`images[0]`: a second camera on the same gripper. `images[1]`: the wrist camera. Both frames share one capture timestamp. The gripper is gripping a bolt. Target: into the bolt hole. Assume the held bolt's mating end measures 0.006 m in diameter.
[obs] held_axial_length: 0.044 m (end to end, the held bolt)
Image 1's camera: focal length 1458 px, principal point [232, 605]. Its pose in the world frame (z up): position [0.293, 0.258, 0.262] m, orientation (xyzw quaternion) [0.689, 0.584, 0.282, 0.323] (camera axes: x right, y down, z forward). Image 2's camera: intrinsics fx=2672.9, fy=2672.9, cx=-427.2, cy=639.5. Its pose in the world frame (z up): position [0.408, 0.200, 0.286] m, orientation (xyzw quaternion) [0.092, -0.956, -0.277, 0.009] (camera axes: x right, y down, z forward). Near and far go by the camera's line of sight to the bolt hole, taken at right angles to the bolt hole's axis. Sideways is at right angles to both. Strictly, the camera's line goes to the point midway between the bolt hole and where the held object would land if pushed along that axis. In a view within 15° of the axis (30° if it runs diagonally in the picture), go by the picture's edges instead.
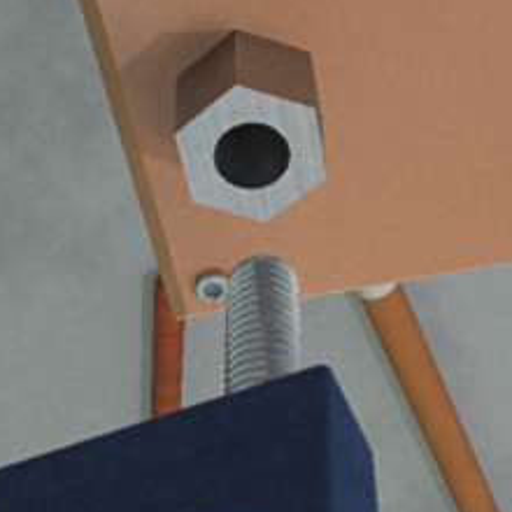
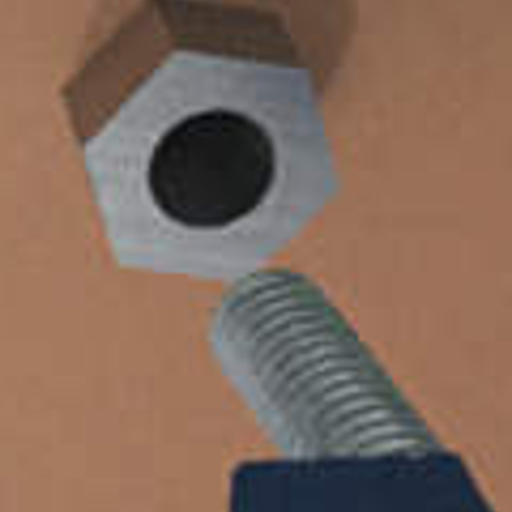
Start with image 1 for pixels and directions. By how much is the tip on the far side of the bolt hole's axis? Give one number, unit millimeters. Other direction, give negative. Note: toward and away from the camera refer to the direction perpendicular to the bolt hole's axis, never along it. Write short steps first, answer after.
Image 1: tip at [263, 284], bolt hole at [251, 156]
Image 2: tip at [265, 320], bolt hole at [211, 169]
Let g be the gap along the axis, d the offset away from image 1's camera, and s the offset to the right in image 1
s ≈ 0.6 mm
In image 1 it looks 10.0 mm out along the axis: 0.55 g + 0.83 d = 10.0
In image 2 it looks 7.7 mm out along the axis: 0.42 g - 0.65 d + 0.64 s = 7.7
Solving: g = 17.8 mm, d = 0.2 mm
Final answer: +0.2
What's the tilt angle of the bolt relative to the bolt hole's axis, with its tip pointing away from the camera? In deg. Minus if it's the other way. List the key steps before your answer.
If it were straight, the bolt would be seen about 38° from end-on
It's seen about 31° from end-on
Its tail end leans 38 - 31 = 7° nearer to the camera, so its tip points further from the camera
Final answer: +7
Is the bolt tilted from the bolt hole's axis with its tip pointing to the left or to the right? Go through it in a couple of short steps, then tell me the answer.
Tip at [263, 284]
10 mm back along its center line: [262, 353]
If it were straight, that would be at [266, 367]
The difference has a component of 4.3 px to the left
At about 13.07 px/mm, that's 4.3 / 13.07 = 0.3 mm
Its tail end leans asin(0.3 / 10) = 2° that way, so its tip points to the right
Final answer: Right
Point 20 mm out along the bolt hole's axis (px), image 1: [256, 301]
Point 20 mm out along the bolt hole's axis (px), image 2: [282, 330]
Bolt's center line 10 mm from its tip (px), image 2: [335, 416]
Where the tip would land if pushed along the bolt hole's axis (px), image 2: [204, 179]
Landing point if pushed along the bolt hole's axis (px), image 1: [258, 157]
